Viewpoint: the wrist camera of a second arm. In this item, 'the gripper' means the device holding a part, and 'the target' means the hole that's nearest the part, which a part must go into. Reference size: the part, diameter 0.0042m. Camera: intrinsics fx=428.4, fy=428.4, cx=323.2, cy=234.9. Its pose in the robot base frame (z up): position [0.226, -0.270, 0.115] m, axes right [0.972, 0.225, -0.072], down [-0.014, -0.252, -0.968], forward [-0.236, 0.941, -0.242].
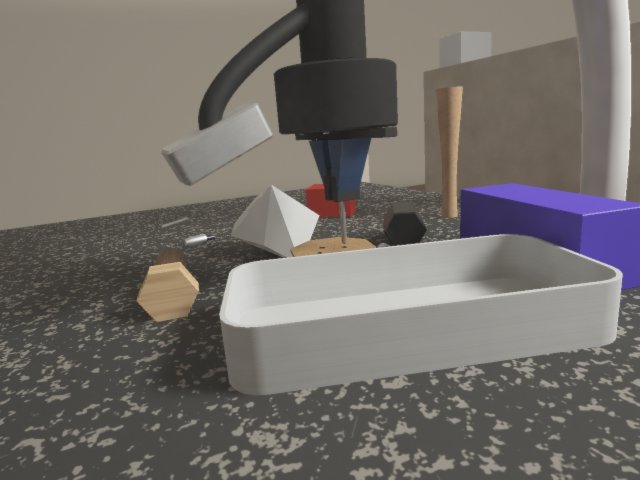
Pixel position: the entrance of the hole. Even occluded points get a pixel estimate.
(343, 247)
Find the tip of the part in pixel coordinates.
(344, 243)
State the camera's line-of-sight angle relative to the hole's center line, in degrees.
74 degrees
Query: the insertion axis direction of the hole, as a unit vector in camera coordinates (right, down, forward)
[0.07, 0.97, 0.24]
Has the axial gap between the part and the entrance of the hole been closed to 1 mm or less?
No
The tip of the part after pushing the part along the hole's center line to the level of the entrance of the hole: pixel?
(344, 247)
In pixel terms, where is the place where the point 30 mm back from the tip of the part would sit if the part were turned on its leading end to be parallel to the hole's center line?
(342, 204)
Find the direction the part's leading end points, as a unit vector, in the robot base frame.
[0.00, 0.00, -1.00]
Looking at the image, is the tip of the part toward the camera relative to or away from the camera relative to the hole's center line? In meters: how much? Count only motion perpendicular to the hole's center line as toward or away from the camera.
Hard to tell from this view: probably between 0.0030 m toward and 0.0100 m away. I'd look again from closer, or from another side.
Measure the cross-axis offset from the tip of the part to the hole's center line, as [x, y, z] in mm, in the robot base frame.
[-0.8, -0.4, 0.0]
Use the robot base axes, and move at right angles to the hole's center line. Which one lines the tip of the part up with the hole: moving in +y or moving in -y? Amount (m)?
Hard to tell from this view: somewhere between 0.0020 m -y and 0.0080 m +y. I'd look again from closer, or from another side.
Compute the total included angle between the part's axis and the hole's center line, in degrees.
0 degrees
